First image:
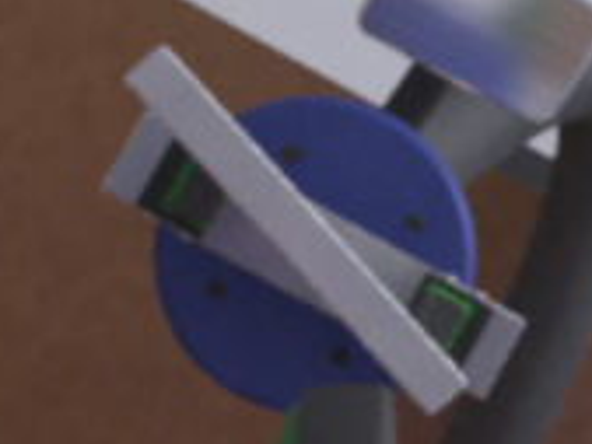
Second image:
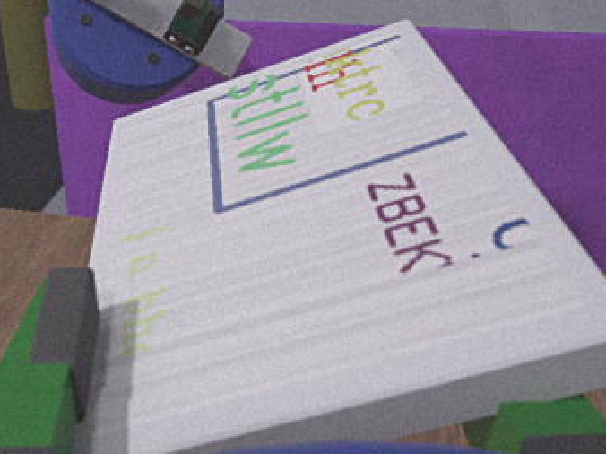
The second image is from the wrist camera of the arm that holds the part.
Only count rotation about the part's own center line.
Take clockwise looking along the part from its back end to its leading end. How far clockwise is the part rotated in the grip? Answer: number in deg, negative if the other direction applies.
-19
